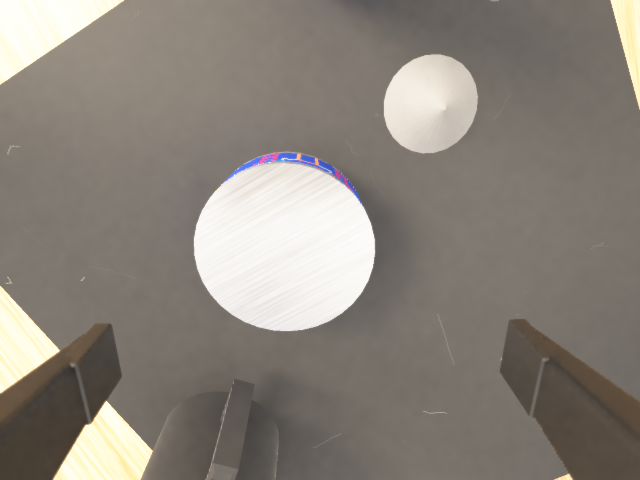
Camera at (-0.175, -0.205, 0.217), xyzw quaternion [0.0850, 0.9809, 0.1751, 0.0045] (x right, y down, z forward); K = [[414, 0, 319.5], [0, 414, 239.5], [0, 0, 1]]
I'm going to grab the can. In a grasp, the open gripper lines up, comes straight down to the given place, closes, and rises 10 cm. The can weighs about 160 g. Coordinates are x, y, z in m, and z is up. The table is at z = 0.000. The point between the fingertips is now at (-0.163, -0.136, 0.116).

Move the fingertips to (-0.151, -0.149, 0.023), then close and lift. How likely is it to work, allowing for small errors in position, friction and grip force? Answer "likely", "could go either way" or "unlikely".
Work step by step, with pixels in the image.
Open fingertips: (169, 218) and (395, 217)
Their height above the table: 0.023 m
Way in: clear.
The fingers overlap it by 0.012 m from their tips.
Width at the pads: 0.083 m
Once gripped, the pads press on it about 5° from head-on.
Weight: about 160 g
Center of mass: (287, 240), 0.014 m horizontally from the middle of where it's gripped
The pads can hold that.
Answer: likely

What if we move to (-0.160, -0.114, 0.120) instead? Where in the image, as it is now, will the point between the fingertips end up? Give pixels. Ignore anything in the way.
(315, 422)

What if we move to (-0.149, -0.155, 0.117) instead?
(248, 301)
